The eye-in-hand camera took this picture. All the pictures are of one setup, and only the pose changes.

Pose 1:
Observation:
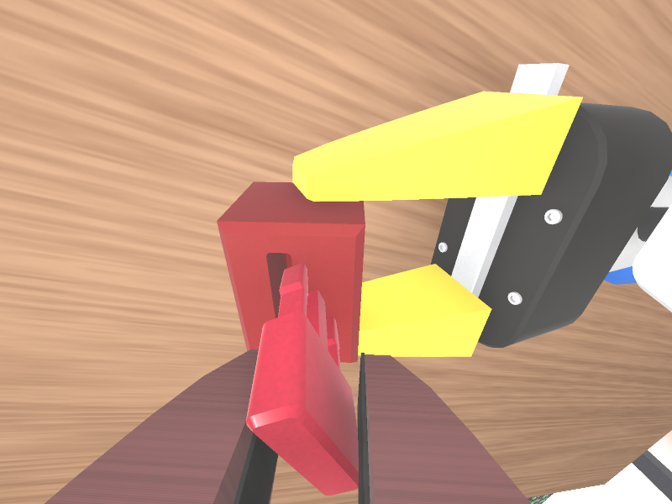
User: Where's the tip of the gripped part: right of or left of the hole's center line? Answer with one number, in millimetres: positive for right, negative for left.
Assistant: 7.1
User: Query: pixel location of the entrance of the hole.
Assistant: [283, 293]

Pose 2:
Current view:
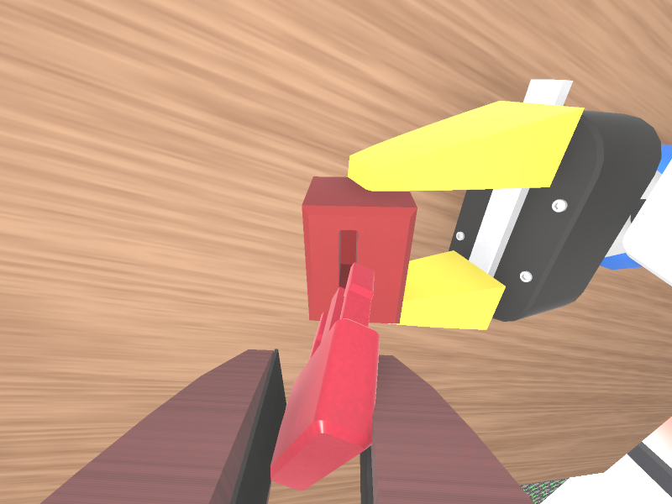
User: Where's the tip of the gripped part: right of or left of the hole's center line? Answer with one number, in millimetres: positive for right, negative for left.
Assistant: -0.2
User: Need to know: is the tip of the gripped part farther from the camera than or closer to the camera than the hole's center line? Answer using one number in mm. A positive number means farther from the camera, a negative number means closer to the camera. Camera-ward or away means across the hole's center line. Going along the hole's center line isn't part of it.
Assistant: -5.7
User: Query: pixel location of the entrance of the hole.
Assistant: [347, 263]

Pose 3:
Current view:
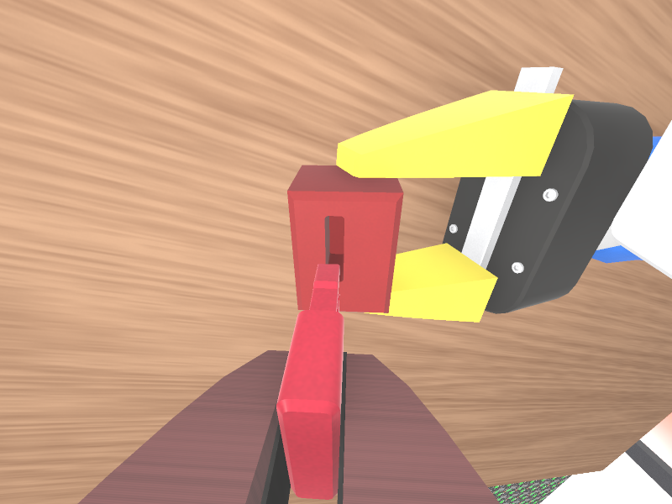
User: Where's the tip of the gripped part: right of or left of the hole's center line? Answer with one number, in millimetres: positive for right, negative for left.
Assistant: 0.0
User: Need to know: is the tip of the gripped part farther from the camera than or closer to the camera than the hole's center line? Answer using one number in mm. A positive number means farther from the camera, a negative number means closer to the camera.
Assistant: 0.0
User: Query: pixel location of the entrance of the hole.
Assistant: [334, 251]

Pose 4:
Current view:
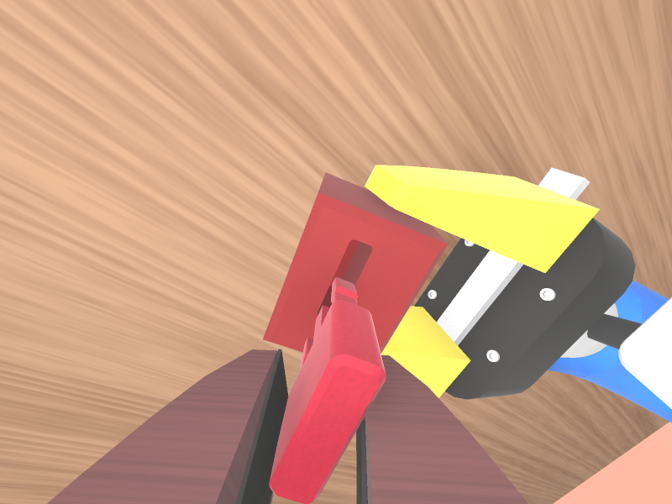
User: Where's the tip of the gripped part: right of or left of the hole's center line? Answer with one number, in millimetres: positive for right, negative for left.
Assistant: -3.4
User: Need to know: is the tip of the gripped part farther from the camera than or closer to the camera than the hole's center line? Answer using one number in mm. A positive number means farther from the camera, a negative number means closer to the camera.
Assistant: 8.4
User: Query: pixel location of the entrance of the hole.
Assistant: [343, 283]

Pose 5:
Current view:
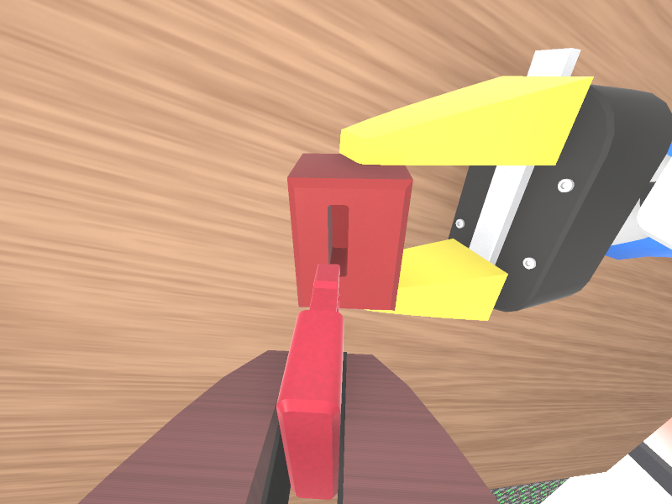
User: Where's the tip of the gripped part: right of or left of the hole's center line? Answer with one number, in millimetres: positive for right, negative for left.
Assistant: -0.8
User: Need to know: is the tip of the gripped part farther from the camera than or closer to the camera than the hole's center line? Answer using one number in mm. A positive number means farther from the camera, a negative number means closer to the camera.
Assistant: 5.3
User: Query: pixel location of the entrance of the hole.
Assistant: [338, 243]

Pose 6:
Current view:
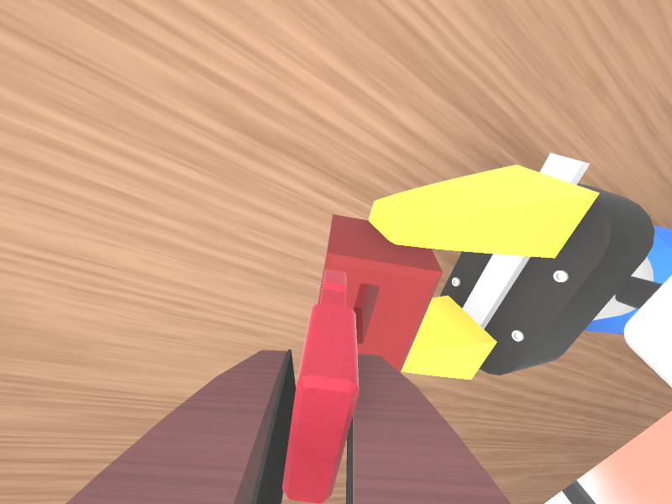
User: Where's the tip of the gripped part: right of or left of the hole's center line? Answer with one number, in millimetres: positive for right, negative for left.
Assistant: -9.0
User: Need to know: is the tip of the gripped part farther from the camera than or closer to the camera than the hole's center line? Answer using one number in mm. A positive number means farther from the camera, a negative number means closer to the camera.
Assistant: -13.0
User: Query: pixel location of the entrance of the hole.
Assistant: [361, 315]
